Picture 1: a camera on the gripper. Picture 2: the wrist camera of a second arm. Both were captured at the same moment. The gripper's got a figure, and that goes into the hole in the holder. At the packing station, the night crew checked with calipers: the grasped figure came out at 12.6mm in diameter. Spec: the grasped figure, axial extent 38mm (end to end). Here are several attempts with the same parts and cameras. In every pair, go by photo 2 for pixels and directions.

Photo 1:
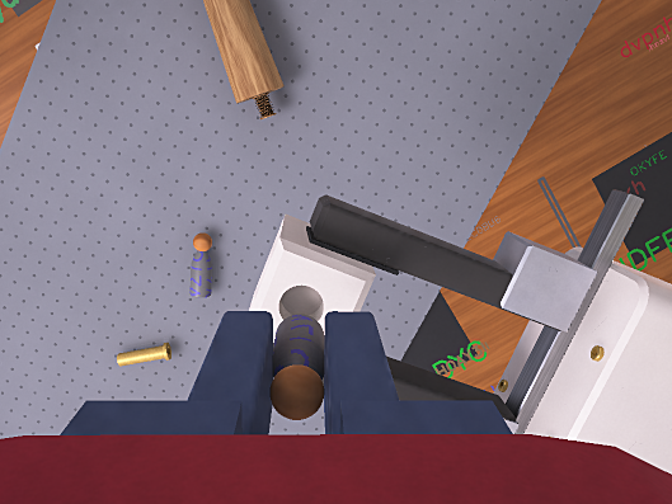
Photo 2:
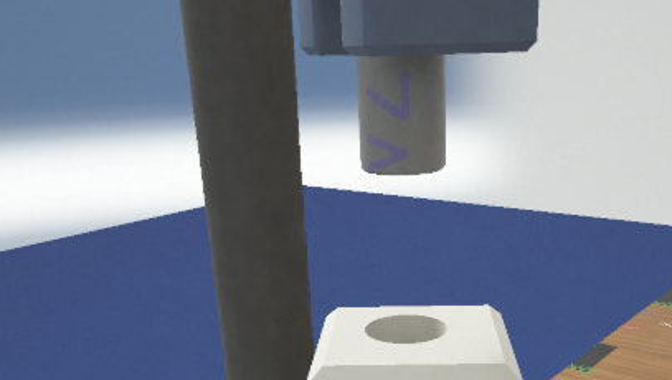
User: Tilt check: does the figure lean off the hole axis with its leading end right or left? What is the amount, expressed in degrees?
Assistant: 0°

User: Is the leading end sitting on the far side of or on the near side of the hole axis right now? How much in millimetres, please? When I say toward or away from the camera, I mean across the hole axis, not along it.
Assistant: 0 mm
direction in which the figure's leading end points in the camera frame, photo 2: [0.02, 0.93, 0.37]

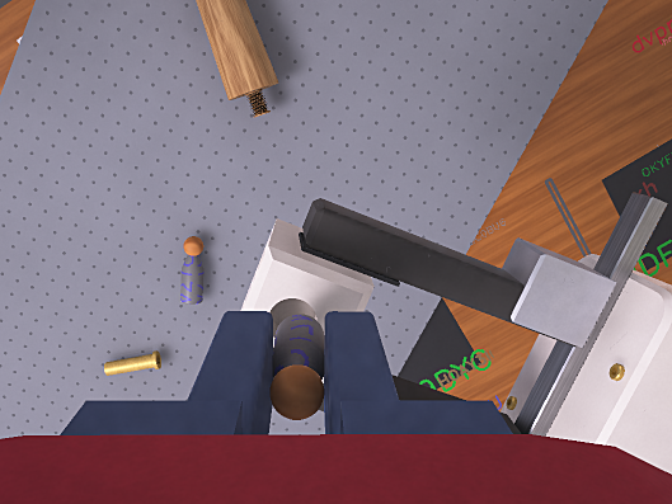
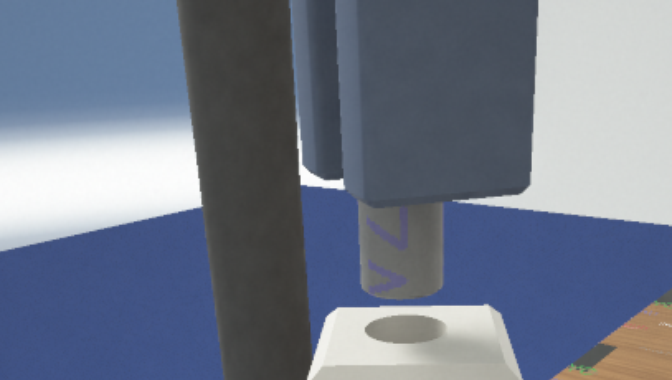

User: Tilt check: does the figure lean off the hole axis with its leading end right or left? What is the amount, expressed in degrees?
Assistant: 0°

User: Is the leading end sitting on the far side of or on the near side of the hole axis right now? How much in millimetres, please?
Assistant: 2 mm to the near side
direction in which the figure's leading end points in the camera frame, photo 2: [0.02, 0.93, 0.37]

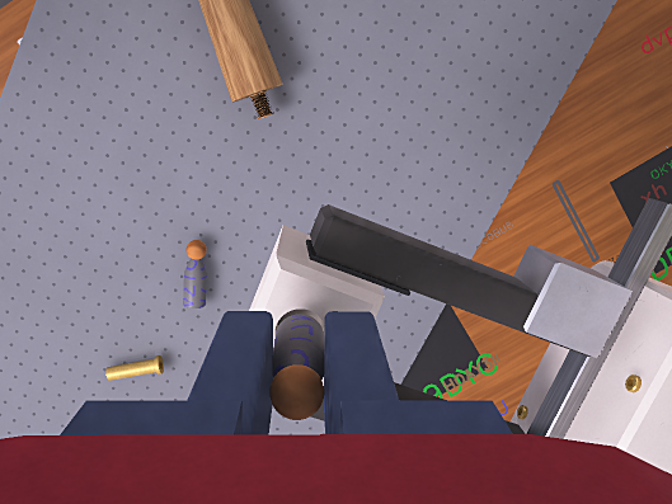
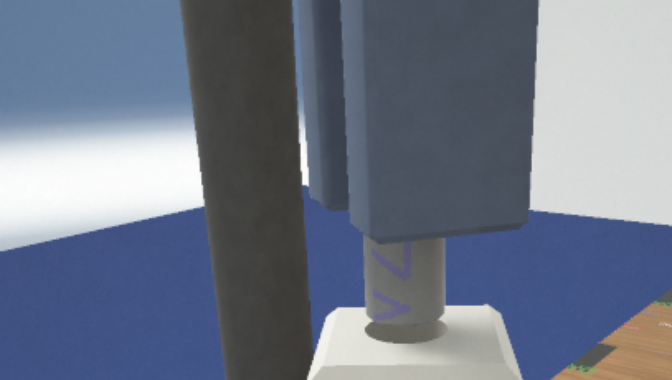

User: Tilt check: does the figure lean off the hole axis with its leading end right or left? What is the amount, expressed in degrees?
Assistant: 0°

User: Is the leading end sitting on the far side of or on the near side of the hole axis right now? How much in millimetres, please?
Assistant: 0 mm
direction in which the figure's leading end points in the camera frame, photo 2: [0.02, 0.93, 0.37]

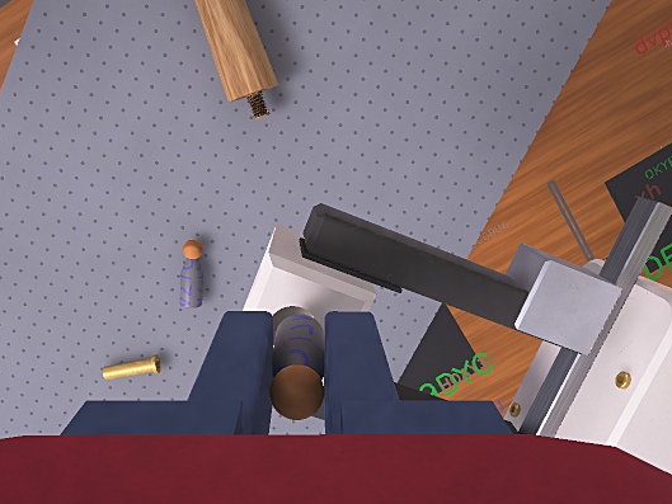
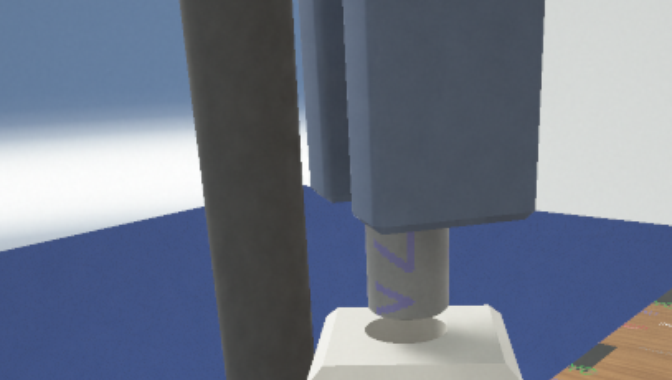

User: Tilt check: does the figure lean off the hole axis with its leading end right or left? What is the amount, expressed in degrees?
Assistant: 0°

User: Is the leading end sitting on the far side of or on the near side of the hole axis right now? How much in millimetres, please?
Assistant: 2 mm to the near side
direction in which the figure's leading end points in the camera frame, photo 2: [0.02, 0.93, 0.37]

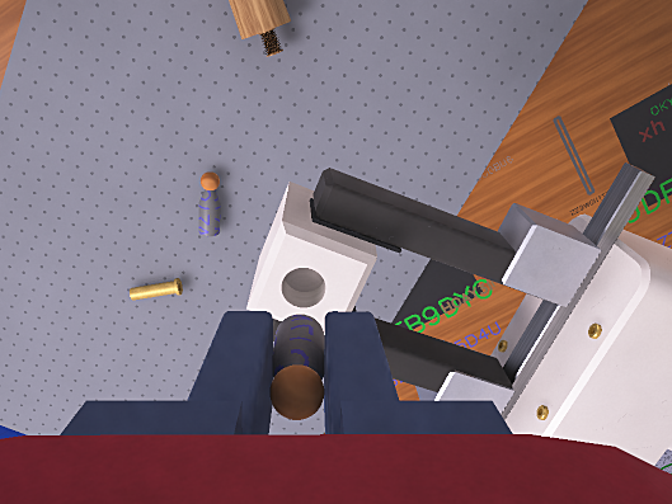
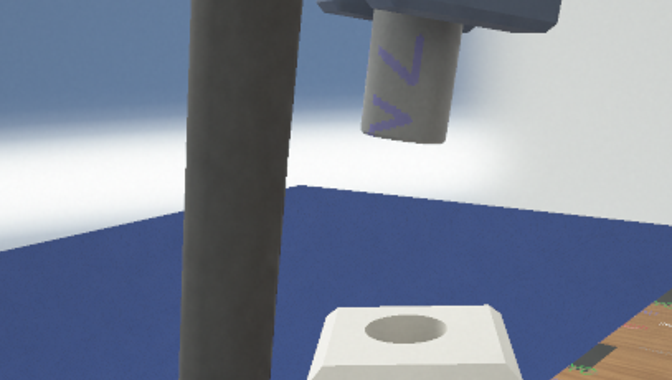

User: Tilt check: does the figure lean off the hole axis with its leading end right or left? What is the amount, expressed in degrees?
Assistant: 9° left

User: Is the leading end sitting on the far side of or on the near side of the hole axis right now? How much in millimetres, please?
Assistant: 0 mm
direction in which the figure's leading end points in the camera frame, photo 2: [-0.13, 0.93, 0.33]

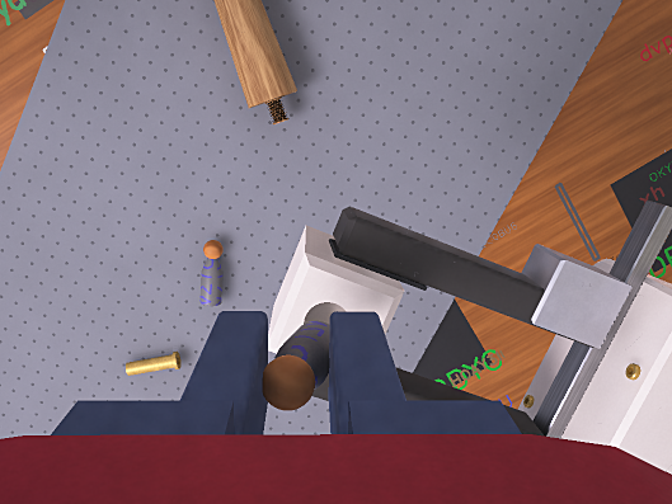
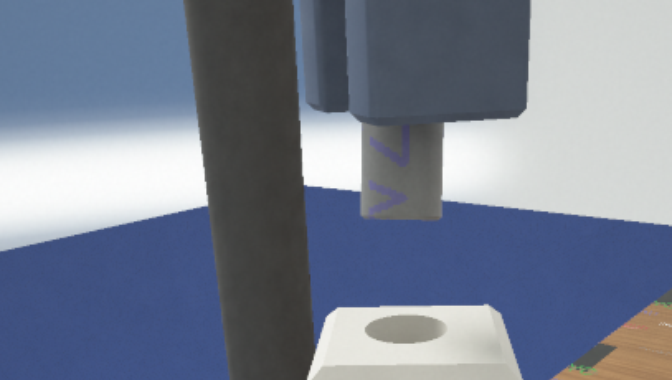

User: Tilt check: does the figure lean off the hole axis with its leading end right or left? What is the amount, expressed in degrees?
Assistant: 2° left

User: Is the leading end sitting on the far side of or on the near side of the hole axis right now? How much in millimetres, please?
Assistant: 3 mm to the far side
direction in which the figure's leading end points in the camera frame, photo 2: [-0.02, 0.99, 0.15]
